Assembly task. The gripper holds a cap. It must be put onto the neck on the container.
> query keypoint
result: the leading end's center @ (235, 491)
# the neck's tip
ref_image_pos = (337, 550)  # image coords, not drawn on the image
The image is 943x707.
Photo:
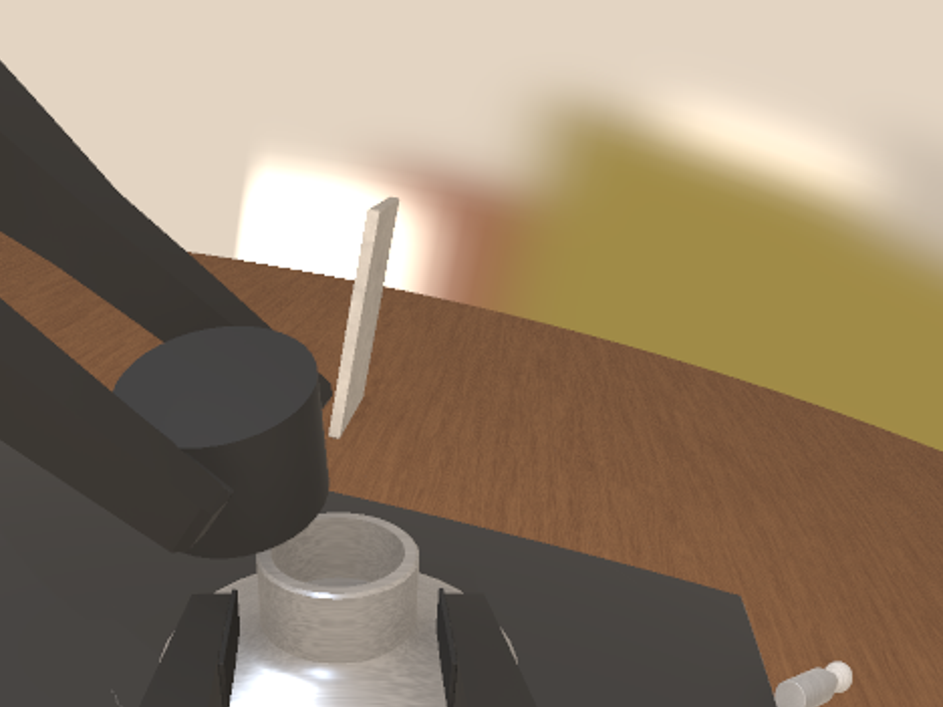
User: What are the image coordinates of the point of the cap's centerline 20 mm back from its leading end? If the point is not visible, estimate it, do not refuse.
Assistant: (215, 394)

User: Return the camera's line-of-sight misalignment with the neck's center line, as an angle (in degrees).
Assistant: 59.0°

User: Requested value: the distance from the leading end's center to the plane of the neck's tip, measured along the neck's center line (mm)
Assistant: 7.5 mm

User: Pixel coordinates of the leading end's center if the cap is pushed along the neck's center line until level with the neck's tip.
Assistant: (238, 530)

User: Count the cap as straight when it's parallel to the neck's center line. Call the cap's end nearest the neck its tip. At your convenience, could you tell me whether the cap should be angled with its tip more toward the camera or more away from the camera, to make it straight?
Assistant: Toward

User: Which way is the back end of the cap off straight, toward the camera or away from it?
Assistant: Toward the camera, by 14.8°.

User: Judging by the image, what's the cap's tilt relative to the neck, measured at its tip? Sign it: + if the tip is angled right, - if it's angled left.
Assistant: 5.0°

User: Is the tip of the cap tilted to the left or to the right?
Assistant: The tip is tilted to the right.

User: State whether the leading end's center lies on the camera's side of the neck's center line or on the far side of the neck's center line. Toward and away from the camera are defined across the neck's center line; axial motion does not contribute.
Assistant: far side

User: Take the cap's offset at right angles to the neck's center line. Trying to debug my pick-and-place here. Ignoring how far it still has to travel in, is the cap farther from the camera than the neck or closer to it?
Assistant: Farther
